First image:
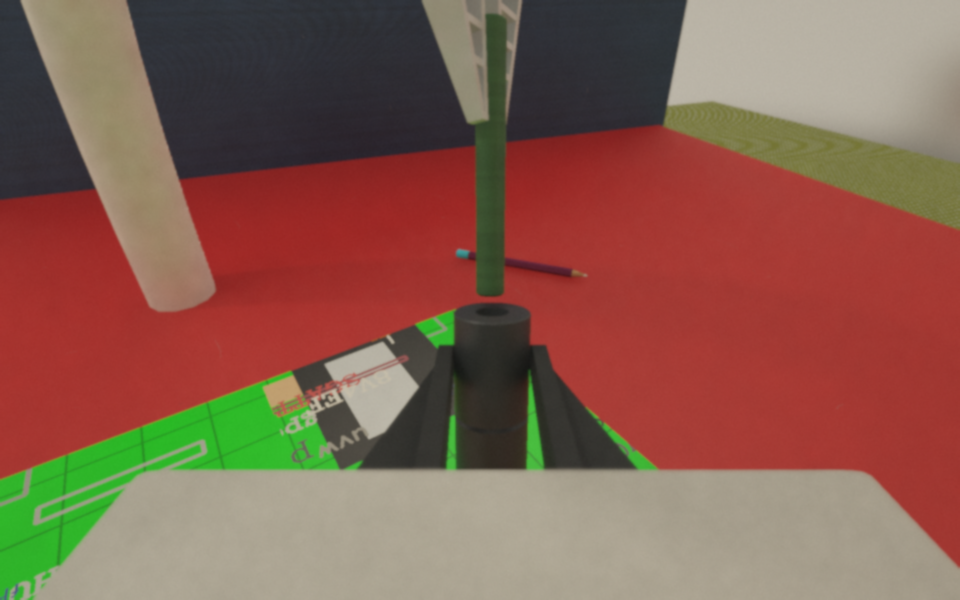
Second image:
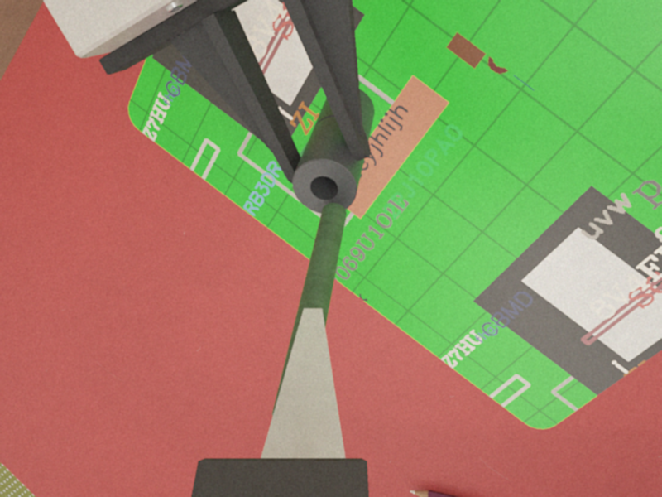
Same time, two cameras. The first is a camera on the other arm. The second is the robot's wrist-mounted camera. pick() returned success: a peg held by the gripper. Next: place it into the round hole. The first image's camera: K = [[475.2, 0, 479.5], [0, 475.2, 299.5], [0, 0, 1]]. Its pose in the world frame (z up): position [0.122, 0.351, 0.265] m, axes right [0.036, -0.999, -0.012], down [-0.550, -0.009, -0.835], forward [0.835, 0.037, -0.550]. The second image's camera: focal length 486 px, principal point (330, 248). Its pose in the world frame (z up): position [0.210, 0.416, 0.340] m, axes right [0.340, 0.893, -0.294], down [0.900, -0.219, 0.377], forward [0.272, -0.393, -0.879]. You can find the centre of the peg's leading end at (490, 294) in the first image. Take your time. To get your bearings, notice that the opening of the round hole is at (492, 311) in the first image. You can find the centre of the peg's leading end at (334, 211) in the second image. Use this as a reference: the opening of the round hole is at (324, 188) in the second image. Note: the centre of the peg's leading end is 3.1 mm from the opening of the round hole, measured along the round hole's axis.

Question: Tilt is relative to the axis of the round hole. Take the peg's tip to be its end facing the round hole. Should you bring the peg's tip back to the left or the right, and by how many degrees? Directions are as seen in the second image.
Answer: The right, 2°

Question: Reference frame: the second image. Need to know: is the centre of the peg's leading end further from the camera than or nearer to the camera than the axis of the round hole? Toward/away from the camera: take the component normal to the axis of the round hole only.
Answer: further

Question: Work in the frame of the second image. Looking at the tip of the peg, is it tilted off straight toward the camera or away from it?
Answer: Toward

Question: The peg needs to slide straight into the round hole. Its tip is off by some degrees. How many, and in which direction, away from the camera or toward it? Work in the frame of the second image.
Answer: 2 degrees, toward the camera.
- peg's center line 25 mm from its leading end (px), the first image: (490, 212)
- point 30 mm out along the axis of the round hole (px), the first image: (492, 207)
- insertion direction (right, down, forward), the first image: [0.00, 0.97, 0.25]
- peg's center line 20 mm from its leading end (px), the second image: (326, 251)
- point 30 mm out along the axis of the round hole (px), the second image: (306, 244)
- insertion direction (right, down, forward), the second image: [0.17, -0.65, 0.74]
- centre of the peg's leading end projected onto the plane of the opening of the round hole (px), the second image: (335, 206)
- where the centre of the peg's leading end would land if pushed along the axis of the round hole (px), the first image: (490, 304)

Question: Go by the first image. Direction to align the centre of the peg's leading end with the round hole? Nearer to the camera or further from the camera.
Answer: nearer
